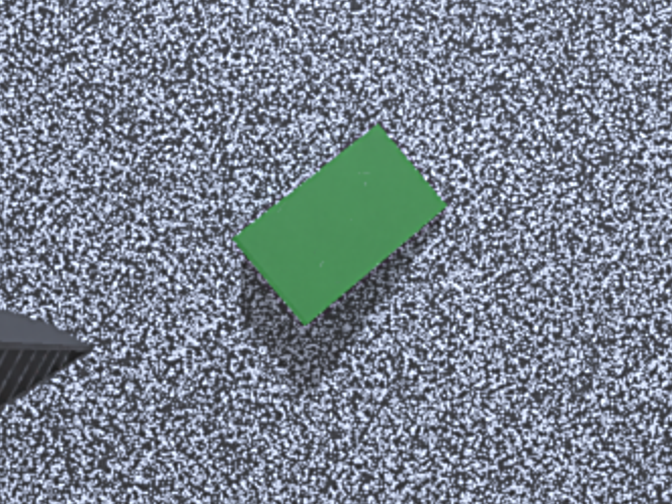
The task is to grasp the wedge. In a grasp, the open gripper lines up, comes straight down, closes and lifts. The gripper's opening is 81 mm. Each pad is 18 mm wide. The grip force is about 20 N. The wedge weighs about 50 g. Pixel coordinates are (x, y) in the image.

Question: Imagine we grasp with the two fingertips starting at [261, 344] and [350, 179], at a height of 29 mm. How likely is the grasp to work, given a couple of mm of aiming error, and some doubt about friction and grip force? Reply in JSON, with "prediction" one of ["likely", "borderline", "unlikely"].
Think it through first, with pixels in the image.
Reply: Way in: clear.
Between the pads: nothing. They close 5 mm short of it.
Answer: {"prediction": "unlikely"}
